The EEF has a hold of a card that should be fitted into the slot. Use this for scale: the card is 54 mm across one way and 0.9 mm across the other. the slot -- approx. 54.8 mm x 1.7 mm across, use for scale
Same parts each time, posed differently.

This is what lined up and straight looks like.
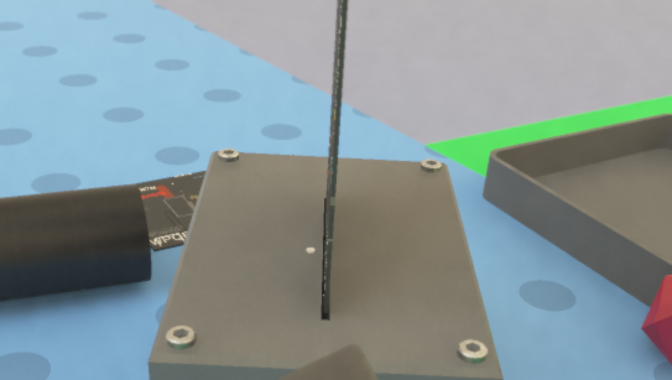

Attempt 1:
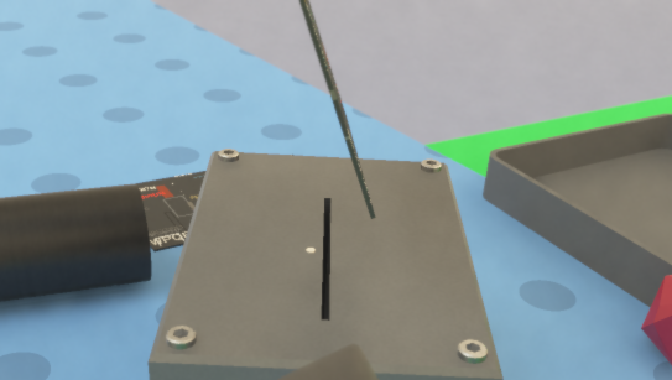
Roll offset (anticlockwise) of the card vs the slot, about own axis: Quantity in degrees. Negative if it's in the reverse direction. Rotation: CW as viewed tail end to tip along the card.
5.4
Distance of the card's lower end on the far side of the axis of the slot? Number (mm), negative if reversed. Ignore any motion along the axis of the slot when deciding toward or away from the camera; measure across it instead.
0.4
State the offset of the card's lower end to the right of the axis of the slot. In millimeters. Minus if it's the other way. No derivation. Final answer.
5.5
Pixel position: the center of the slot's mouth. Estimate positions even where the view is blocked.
(326, 251)
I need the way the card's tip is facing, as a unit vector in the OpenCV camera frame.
[0.31, 0.79, 0.53]

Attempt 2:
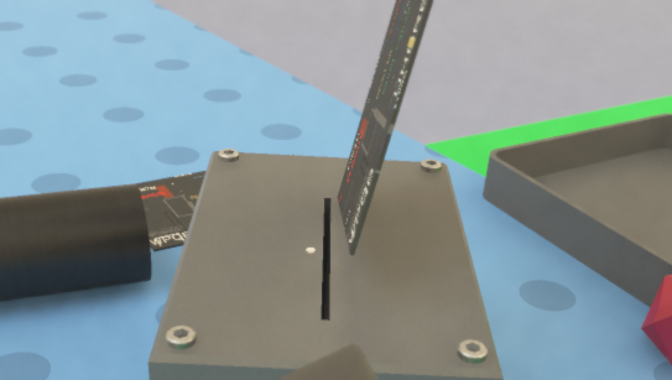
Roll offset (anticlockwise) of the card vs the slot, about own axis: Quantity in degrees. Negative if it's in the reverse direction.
0.0
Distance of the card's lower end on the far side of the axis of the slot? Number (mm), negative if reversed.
0.9
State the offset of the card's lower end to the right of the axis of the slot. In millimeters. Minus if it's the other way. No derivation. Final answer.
3.6
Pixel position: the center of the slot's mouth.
(326, 251)
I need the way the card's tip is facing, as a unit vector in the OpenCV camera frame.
[-0.28, 0.91, 0.30]

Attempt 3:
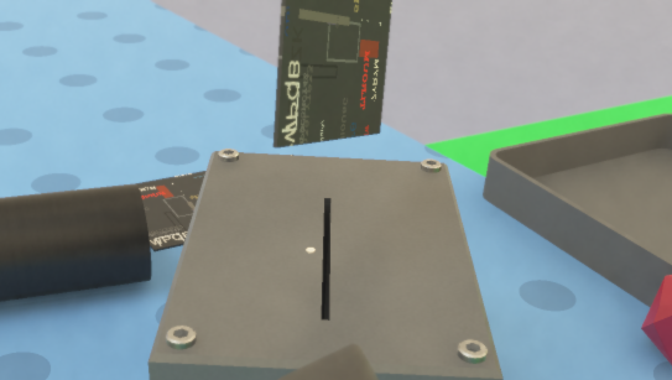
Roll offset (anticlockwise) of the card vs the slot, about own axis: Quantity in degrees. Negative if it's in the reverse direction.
-26.1
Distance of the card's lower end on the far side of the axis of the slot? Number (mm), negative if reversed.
8.9
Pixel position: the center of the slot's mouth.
(326, 251)
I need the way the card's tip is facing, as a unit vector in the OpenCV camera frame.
[-0.08, 0.96, 0.28]

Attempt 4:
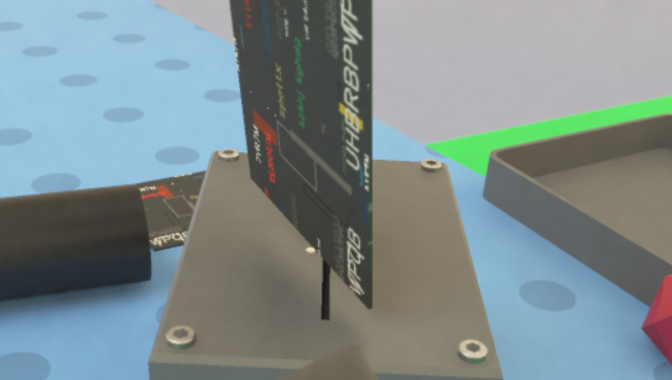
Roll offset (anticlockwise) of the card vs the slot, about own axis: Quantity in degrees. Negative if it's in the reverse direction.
30.4
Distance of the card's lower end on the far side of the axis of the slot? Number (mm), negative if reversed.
-5.5
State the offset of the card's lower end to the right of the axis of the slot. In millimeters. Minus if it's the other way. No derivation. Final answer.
-4.9
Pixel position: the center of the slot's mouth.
(326, 251)
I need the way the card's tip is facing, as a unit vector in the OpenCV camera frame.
[0.04, 0.73, 0.68]

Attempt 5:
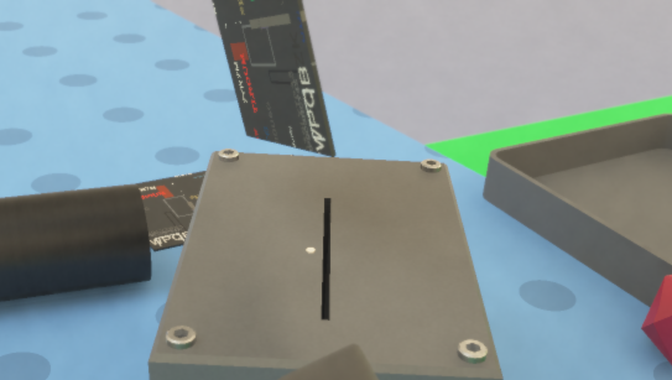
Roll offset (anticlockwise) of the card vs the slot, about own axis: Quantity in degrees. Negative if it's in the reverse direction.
24.6
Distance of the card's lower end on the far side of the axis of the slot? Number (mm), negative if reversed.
1.0
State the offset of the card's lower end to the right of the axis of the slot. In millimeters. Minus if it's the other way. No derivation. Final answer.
-10.2
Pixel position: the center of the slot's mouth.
(326, 251)
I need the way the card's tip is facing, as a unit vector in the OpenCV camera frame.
[0.22, 0.91, 0.34]
